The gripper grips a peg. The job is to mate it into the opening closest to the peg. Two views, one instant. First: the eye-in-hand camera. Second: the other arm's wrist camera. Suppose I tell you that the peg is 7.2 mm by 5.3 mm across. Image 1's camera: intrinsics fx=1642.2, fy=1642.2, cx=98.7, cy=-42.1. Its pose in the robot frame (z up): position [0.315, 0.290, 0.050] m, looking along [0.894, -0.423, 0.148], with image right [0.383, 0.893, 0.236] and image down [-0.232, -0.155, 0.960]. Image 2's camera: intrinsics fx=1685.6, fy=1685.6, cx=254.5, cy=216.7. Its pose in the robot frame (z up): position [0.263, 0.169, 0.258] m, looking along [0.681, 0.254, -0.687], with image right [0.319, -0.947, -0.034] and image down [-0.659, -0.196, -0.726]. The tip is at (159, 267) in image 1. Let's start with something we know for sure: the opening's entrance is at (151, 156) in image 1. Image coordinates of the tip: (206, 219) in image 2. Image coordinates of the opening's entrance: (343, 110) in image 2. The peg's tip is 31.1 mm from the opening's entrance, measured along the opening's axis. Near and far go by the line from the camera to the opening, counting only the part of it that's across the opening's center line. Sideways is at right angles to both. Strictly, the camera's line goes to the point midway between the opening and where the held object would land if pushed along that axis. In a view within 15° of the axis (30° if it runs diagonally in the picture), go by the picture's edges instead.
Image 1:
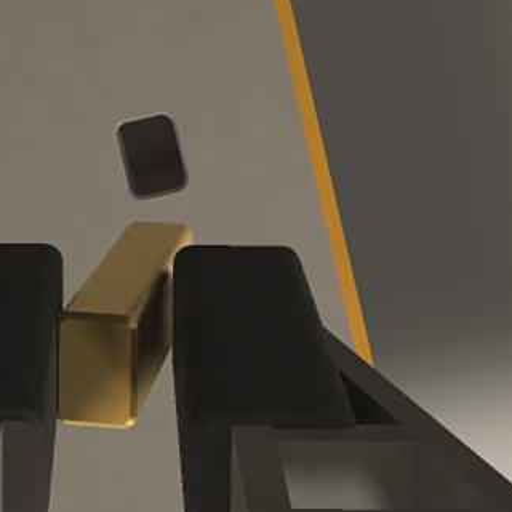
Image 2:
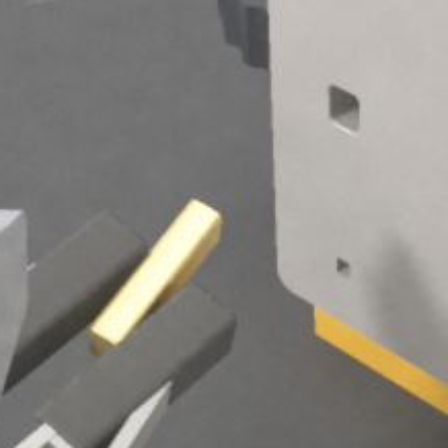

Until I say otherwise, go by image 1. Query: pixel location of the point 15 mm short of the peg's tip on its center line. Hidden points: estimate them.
(125, 322)
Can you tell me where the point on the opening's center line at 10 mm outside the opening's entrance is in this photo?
(153, 186)
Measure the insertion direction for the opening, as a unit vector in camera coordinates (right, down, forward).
[0.01, -0.15, 0.99]
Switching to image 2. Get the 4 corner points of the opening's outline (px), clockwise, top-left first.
(329, 83), (358, 98), (357, 136), (329, 121)
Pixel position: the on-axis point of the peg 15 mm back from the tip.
(147, 293)
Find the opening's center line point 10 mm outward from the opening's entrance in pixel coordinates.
(301, 143)
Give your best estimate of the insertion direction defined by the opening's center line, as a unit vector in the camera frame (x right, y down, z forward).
[0.66, -0.53, 0.53]
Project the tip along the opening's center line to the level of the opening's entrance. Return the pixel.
(344, 110)
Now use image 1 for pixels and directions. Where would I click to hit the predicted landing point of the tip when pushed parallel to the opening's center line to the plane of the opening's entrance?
(149, 157)
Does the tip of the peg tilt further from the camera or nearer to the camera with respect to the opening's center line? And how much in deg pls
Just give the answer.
6° further
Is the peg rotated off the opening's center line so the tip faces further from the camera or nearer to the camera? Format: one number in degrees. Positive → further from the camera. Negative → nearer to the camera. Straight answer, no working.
6
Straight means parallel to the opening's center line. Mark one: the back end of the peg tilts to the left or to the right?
left
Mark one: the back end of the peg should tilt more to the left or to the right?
right
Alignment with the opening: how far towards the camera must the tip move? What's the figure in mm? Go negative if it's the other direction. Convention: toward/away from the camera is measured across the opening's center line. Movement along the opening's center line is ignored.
0
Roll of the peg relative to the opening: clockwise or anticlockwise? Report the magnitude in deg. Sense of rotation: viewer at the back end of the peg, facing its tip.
14° clockwise
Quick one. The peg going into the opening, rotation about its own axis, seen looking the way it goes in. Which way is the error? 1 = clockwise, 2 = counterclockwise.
1
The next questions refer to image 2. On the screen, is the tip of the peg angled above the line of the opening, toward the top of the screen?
Yes
